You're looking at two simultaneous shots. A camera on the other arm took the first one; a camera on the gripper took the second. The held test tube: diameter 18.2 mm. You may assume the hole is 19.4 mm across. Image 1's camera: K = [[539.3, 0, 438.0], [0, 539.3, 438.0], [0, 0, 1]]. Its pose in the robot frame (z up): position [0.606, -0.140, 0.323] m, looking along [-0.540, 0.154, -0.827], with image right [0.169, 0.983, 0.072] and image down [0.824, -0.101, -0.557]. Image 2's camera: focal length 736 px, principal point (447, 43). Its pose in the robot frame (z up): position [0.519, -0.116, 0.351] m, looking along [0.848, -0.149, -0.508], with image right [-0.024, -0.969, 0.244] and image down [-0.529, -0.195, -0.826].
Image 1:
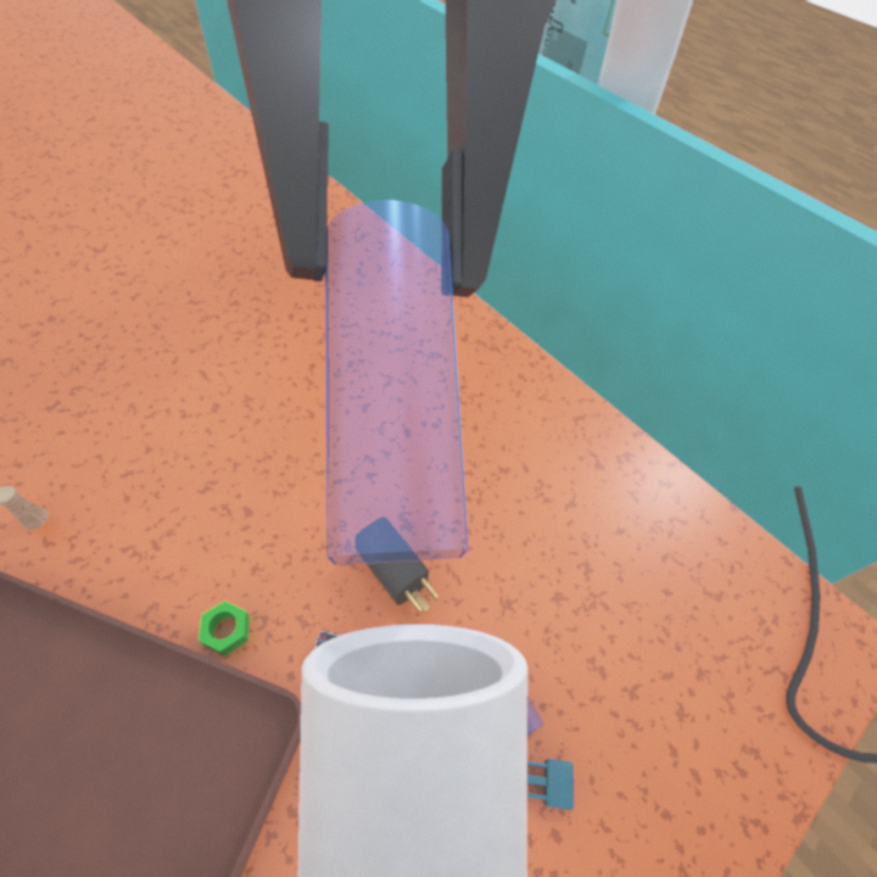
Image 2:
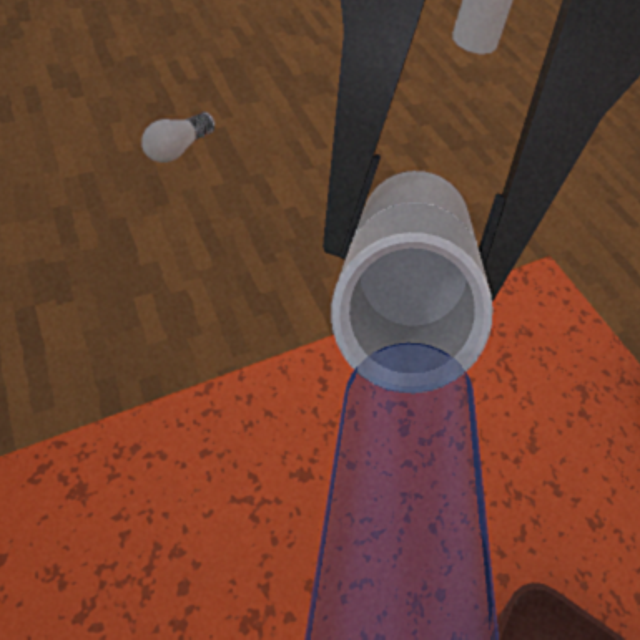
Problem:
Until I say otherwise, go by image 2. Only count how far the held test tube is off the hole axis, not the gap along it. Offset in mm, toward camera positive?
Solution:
-8.3 mm
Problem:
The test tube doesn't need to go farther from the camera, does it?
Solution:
No, it doesn't.
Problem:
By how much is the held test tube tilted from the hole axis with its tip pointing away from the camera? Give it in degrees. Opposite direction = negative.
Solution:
-11
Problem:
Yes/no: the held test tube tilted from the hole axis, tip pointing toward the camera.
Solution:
yes
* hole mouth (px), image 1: (415, 656)
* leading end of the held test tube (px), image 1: (398, 561)
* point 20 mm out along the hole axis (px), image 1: (417, 478)
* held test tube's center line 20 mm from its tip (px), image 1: (393, 410)
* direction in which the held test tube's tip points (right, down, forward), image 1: [0.05, 0.97, -0.22]
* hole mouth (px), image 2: (412, 313)
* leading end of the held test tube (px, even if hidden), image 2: (409, 396)
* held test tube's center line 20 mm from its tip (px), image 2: (406, 512)
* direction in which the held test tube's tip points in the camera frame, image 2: [-0.03, -0.19, 0.98]
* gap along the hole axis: 0.91 cm
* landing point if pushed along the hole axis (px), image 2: (410, 368)
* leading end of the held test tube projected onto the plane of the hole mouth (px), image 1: (397, 633)
